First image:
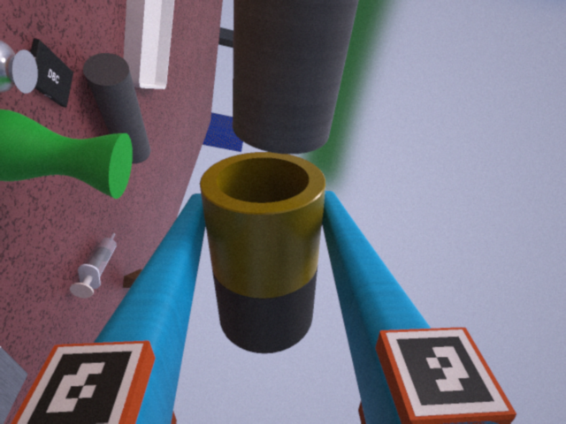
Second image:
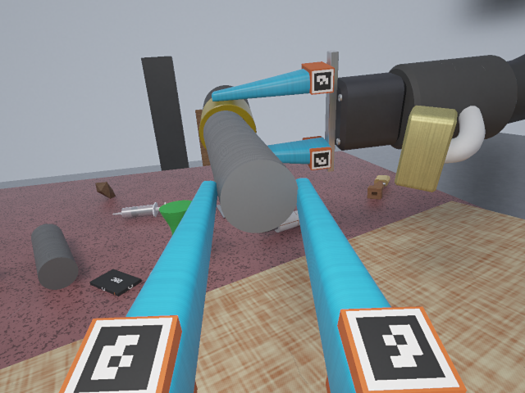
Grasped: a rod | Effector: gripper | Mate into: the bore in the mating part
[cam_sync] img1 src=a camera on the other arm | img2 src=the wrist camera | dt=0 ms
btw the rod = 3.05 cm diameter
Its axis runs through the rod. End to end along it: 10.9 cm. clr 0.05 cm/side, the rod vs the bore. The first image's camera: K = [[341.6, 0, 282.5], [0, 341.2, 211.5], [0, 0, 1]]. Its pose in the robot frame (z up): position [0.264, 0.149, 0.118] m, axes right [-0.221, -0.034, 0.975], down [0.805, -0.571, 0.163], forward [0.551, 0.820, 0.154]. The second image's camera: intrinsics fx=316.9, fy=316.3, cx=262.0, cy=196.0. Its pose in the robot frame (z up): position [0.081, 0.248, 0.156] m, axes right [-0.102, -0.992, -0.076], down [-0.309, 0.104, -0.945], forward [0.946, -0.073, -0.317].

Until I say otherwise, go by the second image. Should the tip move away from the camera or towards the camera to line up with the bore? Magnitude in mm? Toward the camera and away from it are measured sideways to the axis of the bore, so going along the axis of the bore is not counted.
away, 5.9 mm
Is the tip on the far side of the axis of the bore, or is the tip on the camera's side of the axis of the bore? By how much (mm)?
camera's side, 5.9 mm
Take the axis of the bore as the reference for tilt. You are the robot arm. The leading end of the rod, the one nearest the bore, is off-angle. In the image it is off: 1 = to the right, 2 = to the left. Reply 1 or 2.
2
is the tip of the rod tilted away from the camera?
yes
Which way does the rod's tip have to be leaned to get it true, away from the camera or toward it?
Toward
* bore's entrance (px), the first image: (263,177)
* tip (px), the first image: (281,128)
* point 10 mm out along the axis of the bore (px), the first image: (262,150)
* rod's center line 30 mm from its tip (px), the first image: (293,22)
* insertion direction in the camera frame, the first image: [-0.01, 0.82, 0.57]
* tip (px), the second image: (225,133)
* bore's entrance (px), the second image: (228,133)
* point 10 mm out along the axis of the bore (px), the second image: (228,137)
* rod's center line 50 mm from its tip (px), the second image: (236,154)
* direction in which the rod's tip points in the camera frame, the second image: [-0.22, -0.40, 0.89]
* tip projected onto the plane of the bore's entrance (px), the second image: (225,125)
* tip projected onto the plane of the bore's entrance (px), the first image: (280,175)
